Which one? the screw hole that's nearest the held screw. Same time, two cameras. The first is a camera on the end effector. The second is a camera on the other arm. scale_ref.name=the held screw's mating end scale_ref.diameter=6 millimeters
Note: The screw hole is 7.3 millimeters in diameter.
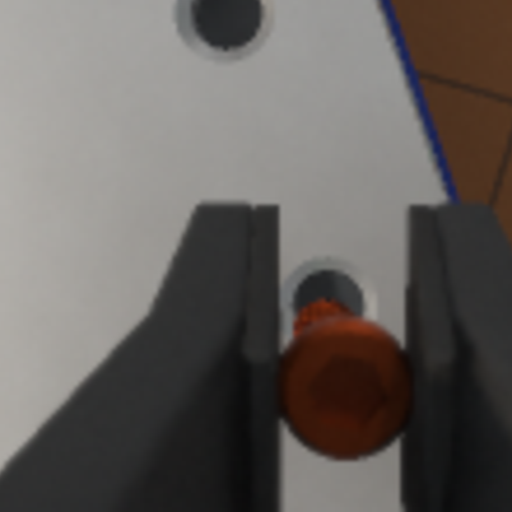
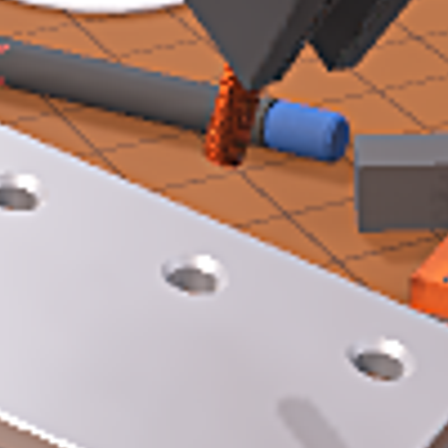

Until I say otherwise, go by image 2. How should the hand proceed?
Swing the held screw's tail end 4° left and 4° towards the camera, pivoting on its tip. Shift the held screw 1.1 mm left and 0.6 mm towards the camera. Then guide it straight in.
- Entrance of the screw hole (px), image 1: (327, 307)
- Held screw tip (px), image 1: (326, 333)
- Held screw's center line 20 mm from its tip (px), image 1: (336, 362)
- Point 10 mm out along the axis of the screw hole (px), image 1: (320, 317)
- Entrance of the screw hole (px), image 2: (194, 273)
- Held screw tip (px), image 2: (222, 158)
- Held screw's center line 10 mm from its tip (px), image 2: (239, 94)
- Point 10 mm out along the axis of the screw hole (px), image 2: (204, 216)
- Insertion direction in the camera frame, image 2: [-0.21, 0.75, 0.63]
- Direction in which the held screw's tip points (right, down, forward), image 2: [-0.28, 0.78, 0.56]
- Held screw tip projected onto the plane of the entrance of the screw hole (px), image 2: (203, 273)
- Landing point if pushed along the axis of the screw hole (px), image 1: (339, 312)

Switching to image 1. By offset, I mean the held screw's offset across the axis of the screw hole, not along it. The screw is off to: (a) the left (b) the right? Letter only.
b

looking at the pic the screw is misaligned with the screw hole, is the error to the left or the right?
to the right
